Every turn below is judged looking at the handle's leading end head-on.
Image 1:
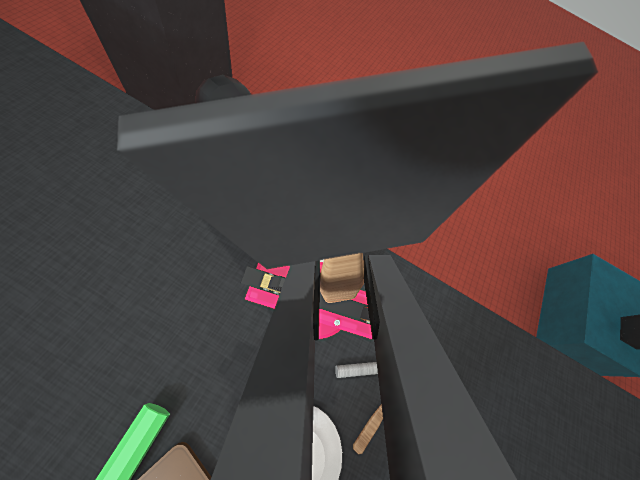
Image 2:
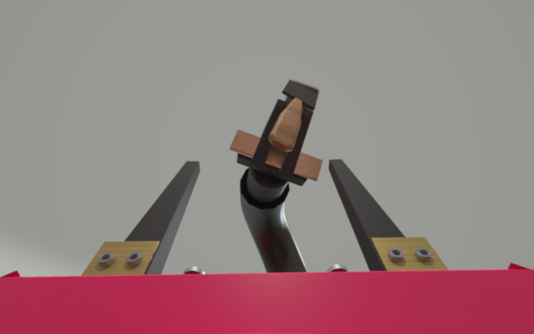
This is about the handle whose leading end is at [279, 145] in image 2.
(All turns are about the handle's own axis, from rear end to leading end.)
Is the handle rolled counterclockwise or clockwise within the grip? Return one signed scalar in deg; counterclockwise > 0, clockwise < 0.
-9
